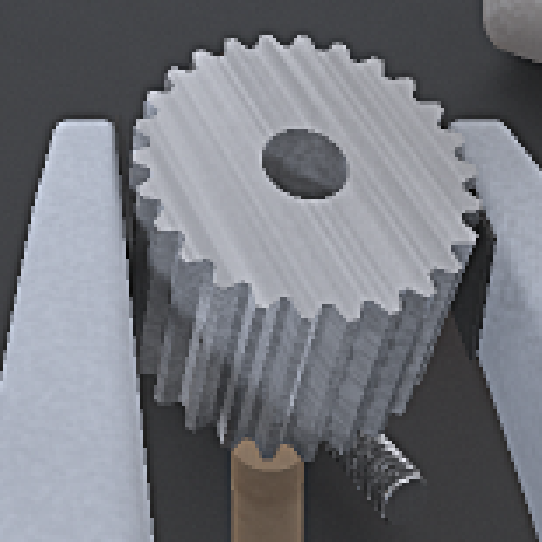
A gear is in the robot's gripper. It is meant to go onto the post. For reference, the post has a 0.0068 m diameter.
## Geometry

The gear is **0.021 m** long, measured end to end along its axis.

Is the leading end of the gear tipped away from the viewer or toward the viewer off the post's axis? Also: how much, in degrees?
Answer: away, 20.8 degrees
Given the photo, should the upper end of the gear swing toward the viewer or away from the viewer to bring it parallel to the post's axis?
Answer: away
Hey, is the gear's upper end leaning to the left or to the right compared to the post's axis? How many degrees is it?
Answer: right, 7.9 degrees
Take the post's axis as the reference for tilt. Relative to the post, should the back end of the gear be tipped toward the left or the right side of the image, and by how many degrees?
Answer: Toward the left side, 7.9 degrees
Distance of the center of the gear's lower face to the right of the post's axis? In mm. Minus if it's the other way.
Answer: 0.1
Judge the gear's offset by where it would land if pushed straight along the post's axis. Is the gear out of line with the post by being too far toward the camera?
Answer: Yes
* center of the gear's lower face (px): [268, 307]
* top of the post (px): [267, 444]
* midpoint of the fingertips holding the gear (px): [274, 172]
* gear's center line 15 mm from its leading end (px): [293, 208]
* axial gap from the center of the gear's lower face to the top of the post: 16.0 mm
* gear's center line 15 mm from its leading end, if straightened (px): [269, 162]
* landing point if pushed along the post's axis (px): [268, 452]
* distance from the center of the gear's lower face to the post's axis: 1.1 mm
